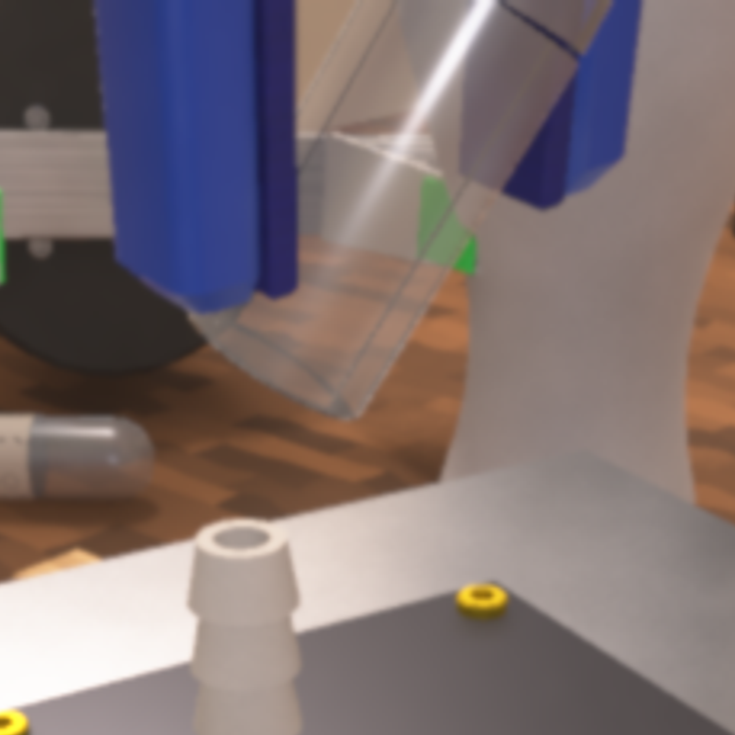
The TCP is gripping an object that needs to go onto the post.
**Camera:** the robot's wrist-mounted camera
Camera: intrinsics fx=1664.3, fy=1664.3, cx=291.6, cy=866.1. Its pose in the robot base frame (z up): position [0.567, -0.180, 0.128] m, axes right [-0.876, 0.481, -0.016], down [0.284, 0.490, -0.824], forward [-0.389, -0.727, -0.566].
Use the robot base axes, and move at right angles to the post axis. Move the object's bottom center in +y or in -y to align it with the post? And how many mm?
-y, 11.1 mm
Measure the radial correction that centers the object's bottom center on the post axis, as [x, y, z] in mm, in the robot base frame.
[-2.7, -11.1, 0.0]
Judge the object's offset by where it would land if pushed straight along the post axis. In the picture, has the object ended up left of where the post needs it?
No
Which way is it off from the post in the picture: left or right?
Right
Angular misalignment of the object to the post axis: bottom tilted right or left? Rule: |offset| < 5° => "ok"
left
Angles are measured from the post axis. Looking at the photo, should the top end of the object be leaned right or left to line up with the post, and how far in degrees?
Left, 32°
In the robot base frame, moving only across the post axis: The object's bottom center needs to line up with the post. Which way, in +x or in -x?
-x
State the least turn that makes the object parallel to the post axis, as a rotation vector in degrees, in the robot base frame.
[12, 30, 0]
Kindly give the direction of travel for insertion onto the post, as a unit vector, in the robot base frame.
[0.00, 0.00, -1.00]
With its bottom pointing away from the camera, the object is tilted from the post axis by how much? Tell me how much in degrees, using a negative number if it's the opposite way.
-4
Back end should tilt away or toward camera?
toward
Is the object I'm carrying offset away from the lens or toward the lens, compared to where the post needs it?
It's offset toward the lens.
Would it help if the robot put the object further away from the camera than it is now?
Yes
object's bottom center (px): (272, 364)
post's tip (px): (241, 538)
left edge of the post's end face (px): (196, 539)
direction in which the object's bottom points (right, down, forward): [-0.52, 0.74, 0.42]
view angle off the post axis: 67°
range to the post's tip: 13.4 cm
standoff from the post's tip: 17.2 mm
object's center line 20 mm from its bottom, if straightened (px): (265, 37)
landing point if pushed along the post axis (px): (278, 598)
